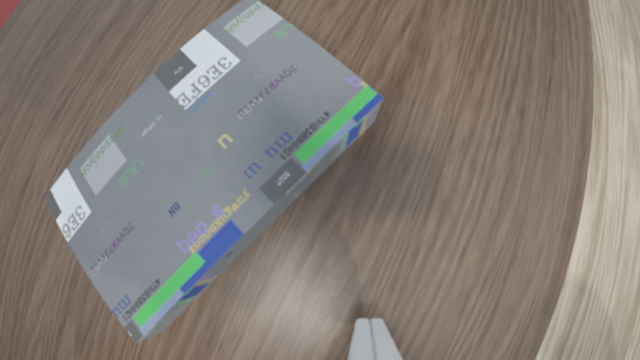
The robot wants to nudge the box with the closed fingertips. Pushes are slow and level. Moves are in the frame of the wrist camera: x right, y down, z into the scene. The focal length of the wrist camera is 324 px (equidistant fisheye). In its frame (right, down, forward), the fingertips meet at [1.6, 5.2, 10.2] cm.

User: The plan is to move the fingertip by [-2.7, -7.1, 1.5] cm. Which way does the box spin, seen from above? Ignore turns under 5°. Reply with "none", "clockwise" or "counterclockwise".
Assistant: counterclockwise

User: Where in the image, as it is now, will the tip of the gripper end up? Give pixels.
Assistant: [289, 127]

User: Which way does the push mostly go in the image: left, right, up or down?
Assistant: up
